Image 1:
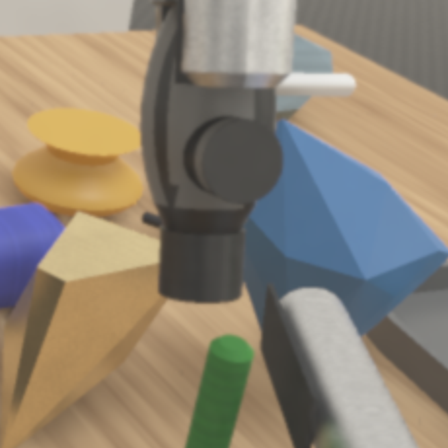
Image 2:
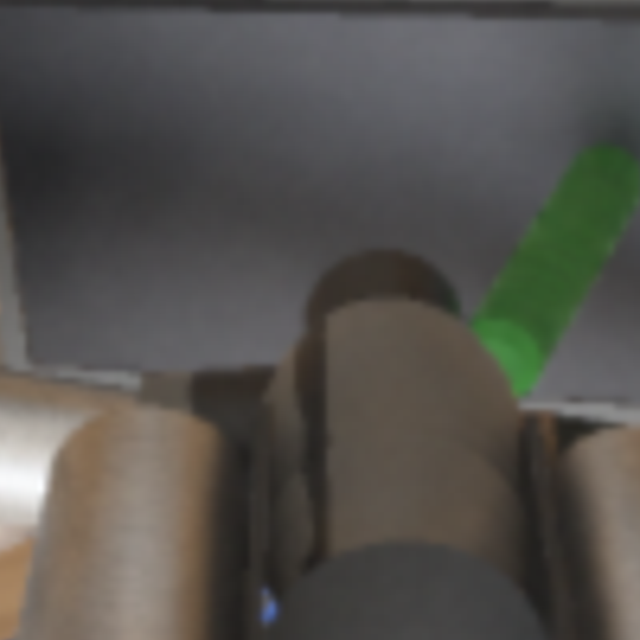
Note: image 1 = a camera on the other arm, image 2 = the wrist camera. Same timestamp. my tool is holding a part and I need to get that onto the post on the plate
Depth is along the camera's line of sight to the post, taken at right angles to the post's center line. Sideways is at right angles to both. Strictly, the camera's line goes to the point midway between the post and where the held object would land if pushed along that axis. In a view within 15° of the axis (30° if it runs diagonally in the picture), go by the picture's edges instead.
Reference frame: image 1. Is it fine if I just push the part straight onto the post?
No. Swing the part's tail end 10 degrees right and 17 degrees toward the camera, pivoting on its leading end. Move the part 5.9 mm right and 7.1 mm away from the camera. Then guide it straight on.
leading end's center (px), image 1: (199, 295)
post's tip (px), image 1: (233, 342)
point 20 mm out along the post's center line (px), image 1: (265, 215)
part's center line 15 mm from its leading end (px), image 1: (205, 180)
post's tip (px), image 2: (494, 365)
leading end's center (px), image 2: (382, 322)
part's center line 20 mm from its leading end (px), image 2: (389, 439)
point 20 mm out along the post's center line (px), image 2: (413, 499)
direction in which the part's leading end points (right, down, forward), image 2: [0.00, -0.40, 0.91]
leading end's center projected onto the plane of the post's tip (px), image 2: (425, 261)
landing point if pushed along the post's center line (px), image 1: (185, 358)
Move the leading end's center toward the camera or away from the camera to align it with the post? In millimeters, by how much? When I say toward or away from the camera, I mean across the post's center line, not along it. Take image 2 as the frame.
away, 4.2 mm
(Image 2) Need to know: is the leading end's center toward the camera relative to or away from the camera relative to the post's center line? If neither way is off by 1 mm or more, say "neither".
toward
